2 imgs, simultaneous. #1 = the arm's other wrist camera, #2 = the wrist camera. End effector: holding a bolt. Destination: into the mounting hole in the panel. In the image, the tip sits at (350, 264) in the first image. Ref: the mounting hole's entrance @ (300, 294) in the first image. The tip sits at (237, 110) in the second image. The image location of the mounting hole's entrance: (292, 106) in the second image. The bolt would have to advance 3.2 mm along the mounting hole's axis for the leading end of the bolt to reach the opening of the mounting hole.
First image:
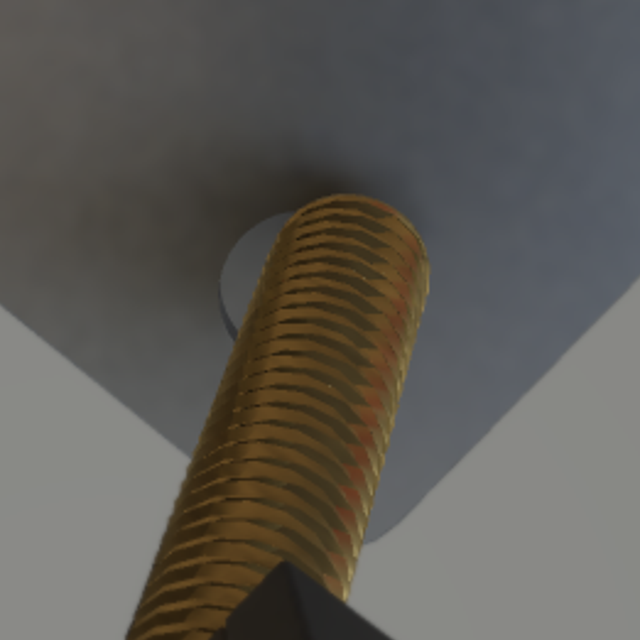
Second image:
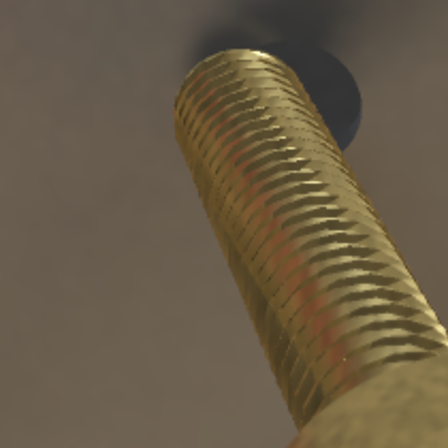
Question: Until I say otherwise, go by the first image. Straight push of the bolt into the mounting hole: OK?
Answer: No. Tilt the bolt's tail end 12° right and 14° towards the camera, pivoting on its tip. Shift the bolt 5.1 mm left and 3.2 mm away from the camera. Then slide it straight in.

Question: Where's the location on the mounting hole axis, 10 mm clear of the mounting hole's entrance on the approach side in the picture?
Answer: (302, 322)

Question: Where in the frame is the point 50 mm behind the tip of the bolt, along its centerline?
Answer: (250, 582)

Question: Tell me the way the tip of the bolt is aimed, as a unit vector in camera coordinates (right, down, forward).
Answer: [0.25, -0.69, 0.68]

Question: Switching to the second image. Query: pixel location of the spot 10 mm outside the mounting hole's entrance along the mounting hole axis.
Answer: (284, 146)

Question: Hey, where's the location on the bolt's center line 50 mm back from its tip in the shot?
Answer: (347, 330)

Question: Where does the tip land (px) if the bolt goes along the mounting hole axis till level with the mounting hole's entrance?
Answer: (240, 98)

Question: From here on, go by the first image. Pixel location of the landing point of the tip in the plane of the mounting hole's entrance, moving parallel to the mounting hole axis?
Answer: (349, 256)

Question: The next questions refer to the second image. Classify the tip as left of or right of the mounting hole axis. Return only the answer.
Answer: Left

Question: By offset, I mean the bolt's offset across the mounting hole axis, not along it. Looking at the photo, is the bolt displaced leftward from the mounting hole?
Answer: Yes
